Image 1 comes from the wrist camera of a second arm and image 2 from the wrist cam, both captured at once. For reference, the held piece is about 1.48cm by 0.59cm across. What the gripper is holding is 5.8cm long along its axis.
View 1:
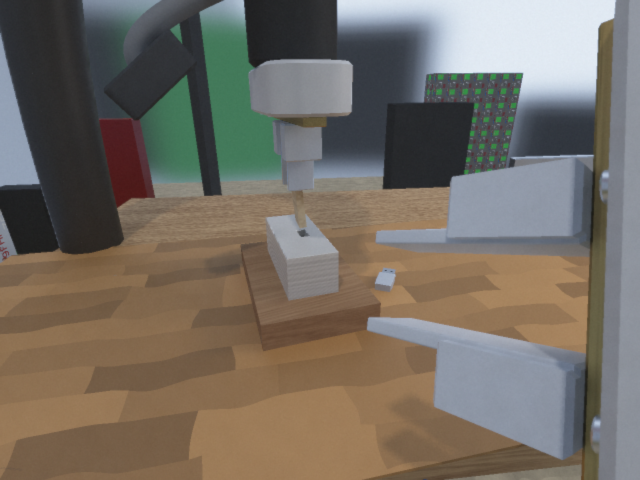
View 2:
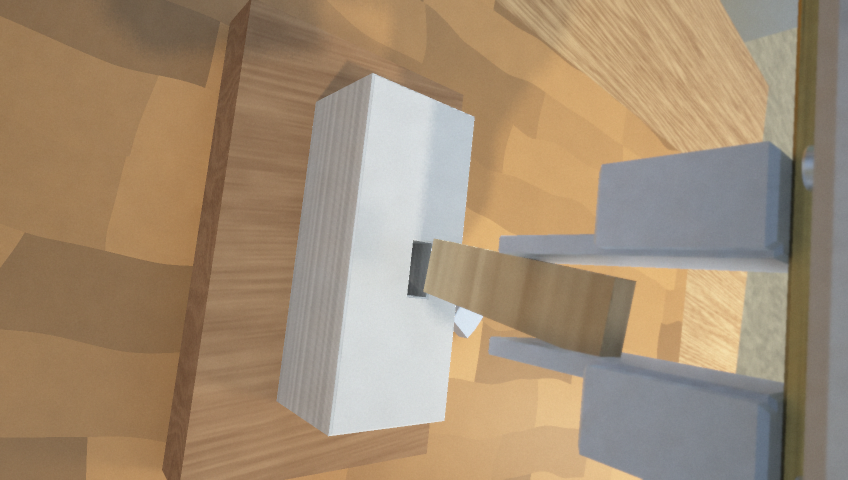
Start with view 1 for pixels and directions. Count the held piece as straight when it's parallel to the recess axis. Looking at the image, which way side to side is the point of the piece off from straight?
Right

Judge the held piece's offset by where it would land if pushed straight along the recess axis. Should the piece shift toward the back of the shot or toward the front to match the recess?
Toward the front

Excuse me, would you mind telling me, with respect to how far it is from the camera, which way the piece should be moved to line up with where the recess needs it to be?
Nearer the camera

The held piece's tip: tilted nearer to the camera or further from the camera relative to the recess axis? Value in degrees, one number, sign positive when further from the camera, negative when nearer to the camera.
9

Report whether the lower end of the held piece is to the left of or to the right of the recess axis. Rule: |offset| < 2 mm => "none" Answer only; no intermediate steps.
none

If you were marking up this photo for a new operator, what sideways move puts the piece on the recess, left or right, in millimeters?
Right, 1.0 mm

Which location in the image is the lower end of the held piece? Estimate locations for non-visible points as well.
(301, 223)

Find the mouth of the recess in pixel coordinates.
(302, 233)

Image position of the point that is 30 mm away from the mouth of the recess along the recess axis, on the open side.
(301, 198)

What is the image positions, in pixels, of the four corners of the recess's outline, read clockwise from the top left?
(296, 230), (304, 229), (309, 235), (300, 236)

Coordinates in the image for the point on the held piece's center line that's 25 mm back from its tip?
(297, 196)

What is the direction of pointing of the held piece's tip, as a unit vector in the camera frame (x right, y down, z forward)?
[0.08, 0.84, 0.53]

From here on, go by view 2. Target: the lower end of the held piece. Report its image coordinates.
(437, 266)

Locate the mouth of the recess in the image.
(420, 269)

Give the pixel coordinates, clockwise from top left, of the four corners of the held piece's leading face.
(433, 238), (450, 241), (440, 293), (422, 291)

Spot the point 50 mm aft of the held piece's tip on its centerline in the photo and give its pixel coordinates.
(581, 310)

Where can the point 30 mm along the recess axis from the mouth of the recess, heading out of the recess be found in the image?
(498, 274)

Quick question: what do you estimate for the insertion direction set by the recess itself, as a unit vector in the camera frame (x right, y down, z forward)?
[-0.63, 0.00, 0.78]

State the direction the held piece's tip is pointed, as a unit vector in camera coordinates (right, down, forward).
[-0.51, -0.12, 0.85]

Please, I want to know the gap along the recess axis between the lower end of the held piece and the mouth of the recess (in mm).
8.0 mm

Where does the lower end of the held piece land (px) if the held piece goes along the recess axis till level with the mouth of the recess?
(419, 265)

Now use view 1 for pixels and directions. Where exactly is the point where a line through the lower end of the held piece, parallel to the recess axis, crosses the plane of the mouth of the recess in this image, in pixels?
(301, 232)
